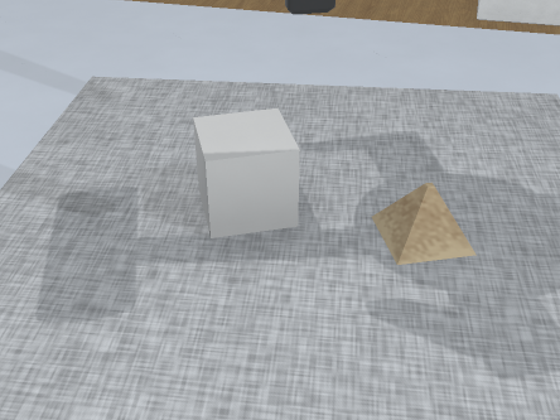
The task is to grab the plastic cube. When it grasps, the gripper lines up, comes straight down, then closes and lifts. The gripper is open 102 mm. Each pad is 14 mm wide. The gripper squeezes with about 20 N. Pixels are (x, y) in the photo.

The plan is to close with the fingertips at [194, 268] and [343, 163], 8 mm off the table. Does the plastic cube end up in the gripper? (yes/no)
no
